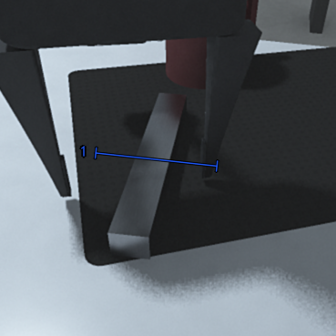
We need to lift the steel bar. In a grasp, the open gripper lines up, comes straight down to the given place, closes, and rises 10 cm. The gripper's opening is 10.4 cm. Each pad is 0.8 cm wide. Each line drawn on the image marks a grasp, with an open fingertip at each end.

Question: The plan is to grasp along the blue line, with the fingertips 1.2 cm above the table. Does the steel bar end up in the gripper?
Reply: Yes
